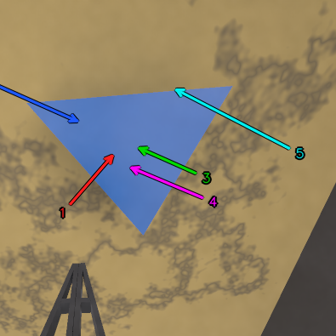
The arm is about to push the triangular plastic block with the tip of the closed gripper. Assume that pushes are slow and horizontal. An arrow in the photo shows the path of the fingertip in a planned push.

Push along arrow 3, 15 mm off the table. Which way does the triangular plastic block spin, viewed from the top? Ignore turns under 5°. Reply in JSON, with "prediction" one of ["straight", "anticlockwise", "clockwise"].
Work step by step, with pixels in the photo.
The push goes from [195, 173] to [139, 148].
In the photo, it goes mostly left.
The center of mass is at [126, 143].
The push's line passes through the center of mass.
Pushing left, through the center of mass, slides it with almost no turn.
Answer: {"prediction": "straight"}
